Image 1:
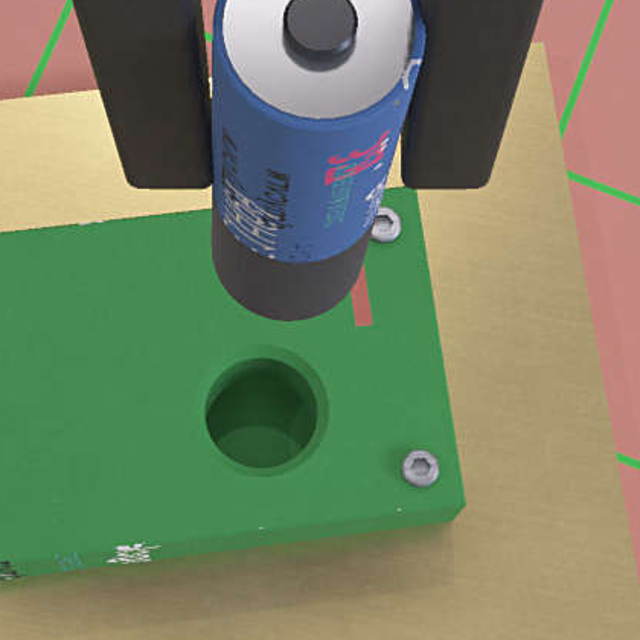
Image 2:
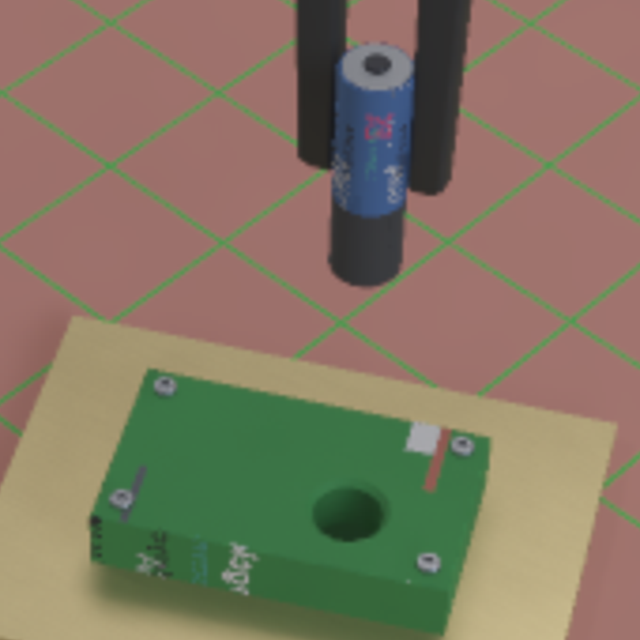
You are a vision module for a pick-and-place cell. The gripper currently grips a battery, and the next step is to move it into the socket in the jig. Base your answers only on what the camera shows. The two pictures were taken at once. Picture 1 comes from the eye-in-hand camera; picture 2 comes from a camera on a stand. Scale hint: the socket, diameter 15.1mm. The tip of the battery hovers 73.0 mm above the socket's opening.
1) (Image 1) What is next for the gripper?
It's lined up and straight, so guide it straight in.
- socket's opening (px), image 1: [261, 410]
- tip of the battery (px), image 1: [287, 248]
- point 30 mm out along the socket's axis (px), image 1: [268, 356]
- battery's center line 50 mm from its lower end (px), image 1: [319, 27]
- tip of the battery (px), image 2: [364, 263]
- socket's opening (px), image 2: [347, 509]
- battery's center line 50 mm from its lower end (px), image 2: [377, 66]
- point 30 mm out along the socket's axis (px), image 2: [353, 412]
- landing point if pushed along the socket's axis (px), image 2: [349, 510]
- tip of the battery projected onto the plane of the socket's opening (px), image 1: [264, 411]
